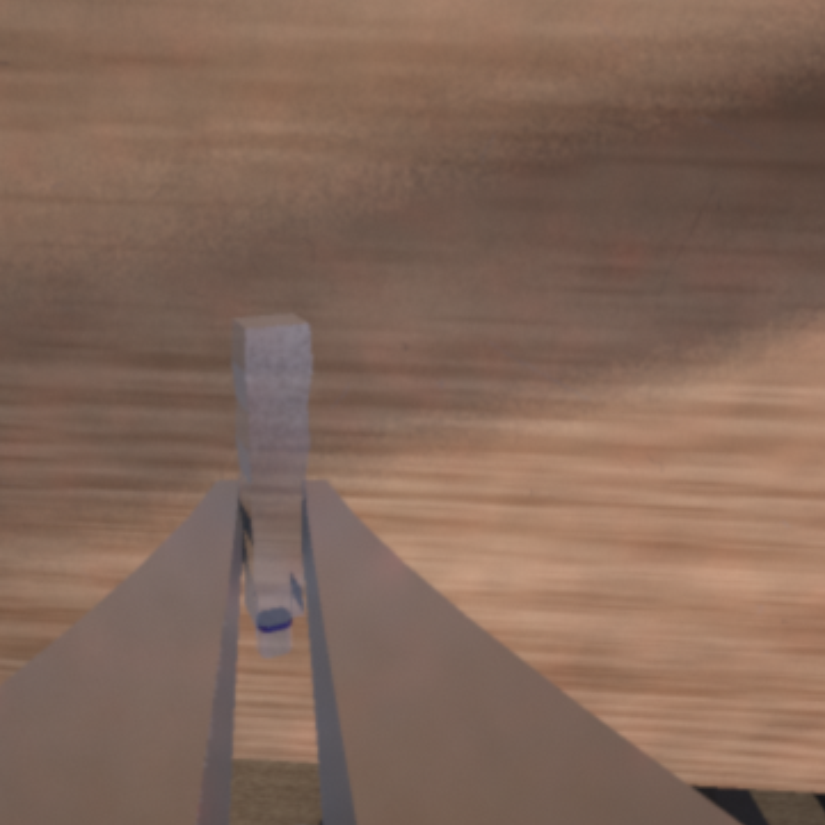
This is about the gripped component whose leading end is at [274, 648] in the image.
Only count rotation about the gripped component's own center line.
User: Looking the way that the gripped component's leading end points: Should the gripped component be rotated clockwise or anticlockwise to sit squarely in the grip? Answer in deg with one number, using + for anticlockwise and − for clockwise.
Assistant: -18
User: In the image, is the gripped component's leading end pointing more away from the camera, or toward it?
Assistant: Away
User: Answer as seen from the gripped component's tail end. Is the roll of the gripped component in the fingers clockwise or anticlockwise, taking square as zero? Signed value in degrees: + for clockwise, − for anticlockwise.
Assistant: -18
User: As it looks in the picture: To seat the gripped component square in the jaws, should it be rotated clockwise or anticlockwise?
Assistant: Clockwise
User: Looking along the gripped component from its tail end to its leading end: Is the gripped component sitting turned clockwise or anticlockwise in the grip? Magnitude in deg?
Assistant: 18° anticlockwise
